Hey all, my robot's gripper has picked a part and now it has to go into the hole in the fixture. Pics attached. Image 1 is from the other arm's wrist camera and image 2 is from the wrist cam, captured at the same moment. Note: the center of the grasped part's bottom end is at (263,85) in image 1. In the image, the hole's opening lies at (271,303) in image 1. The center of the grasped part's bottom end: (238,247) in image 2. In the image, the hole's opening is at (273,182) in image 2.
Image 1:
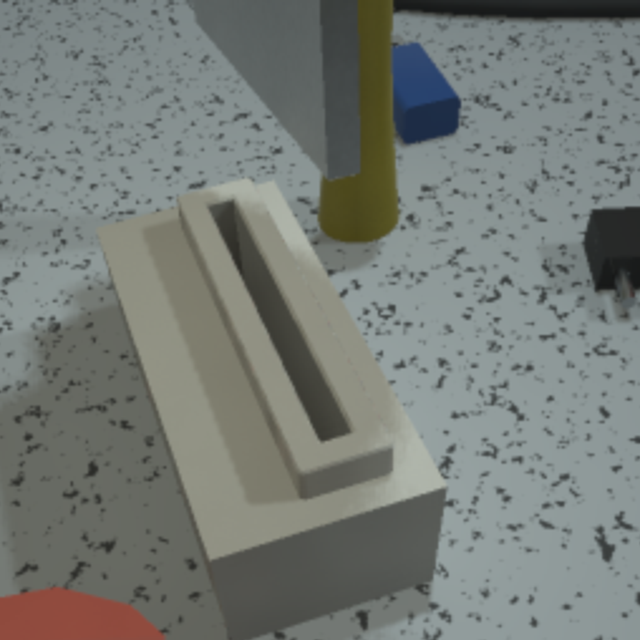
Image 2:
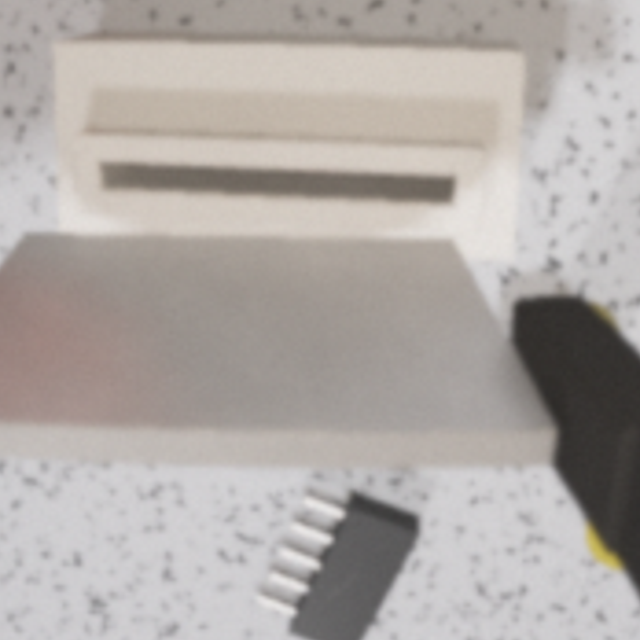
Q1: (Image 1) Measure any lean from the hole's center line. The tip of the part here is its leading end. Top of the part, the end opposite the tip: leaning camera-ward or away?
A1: Away
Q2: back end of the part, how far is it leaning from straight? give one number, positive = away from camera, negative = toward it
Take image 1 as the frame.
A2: +8°
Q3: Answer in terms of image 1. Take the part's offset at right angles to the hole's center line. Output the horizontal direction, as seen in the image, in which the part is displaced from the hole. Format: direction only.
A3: right
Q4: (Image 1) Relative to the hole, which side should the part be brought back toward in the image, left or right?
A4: Left
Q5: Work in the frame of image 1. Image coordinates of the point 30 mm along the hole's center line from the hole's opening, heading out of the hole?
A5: (253,137)
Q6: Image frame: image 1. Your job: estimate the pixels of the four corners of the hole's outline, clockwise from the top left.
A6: (206,203), (232,196), (352,430), (319,440)
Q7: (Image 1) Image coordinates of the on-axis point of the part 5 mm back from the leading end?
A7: (259,44)
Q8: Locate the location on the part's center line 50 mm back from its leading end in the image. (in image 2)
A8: (222,388)
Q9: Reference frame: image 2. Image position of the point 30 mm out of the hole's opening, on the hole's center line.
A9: (246,222)
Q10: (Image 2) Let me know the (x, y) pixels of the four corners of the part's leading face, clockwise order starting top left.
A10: (25,231), (453,237), (451,262), (26,255)
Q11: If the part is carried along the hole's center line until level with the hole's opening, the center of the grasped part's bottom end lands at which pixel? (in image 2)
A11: (272,194)
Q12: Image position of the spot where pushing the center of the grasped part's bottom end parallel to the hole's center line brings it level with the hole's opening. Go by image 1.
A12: (282,300)
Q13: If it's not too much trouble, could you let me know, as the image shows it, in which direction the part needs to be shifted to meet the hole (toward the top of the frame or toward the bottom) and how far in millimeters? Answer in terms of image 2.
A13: Toward the top of the frame, 2.2 mm
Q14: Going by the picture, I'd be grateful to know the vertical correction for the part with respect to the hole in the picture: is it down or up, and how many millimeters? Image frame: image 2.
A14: Up, 2.2 mm
